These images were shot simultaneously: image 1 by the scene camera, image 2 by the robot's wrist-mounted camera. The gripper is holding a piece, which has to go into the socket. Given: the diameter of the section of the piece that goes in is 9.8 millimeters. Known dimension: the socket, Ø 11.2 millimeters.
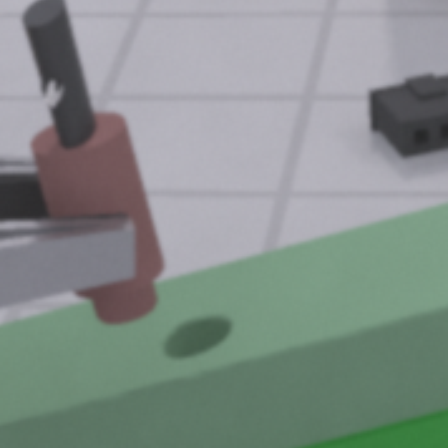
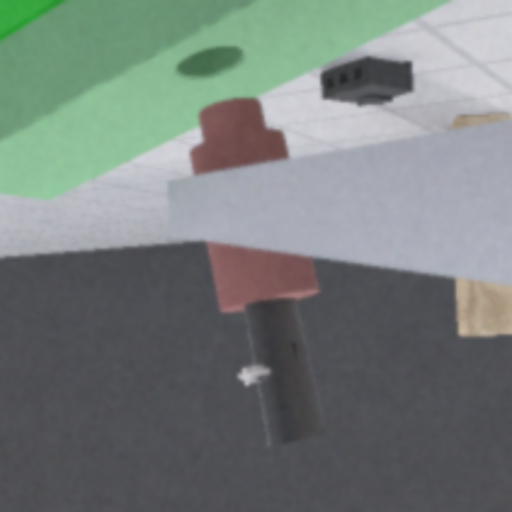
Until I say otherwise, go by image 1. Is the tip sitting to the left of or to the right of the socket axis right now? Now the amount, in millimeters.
left, 8.3 mm
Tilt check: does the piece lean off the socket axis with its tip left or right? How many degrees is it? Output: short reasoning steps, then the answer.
Tip at x=127, y=309
30 mm back along its center line: x=77, y=132
If it were straight, that would be at x=59, y=140
The difference has a component of 20.2 px right
At about 6.79 px/mm, that's 20.2 / 6.79 = 3.0 mm
Its tail end leans asin(3.0 / 30) = 6° that way, so its tip points left
Answer: left, 6°
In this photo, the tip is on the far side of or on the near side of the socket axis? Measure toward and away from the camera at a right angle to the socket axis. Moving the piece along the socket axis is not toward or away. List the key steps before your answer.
Image 1: tip at x=127, y=309, socket at x=196, y=336
Image 2: tip at x=229, y=107, socket at x=210, y=63
Let g be the gap along the axis, d the offset away from image 1's camera, and s the offset to the right in image 1
s ≈ -8.3 mm
In image 1 it looks 7.7 mm out along the axis: 0.89 g + 0.46 d + 0.01 s = 7.7
In image 2 it looks 1.0 mm across the axis (right is positive): 0.71 d - 0.7 s = 1.0
Solving: g = 12.2 mm, d = -6.8 mm
Answer: near side
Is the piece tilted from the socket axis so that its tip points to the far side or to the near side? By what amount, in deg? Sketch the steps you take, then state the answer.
If it were straight, the piece would be seen about 64° from end-on
It's seen about 65° from end-on
Its tail end leans 65 - 64 = 1° to the far side, so its tip points to the near side
Answer: near side, 1°
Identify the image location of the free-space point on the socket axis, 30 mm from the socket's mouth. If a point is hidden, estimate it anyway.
x=131, y=172
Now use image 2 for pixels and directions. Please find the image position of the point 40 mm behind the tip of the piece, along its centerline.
x=284, y=369
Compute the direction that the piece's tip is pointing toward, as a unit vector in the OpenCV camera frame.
[-0.20, -0.96, 0.18]
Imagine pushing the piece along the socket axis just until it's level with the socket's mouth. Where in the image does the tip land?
x=209, y=35
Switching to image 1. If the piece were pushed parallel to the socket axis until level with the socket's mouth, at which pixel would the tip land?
x=154, y=375
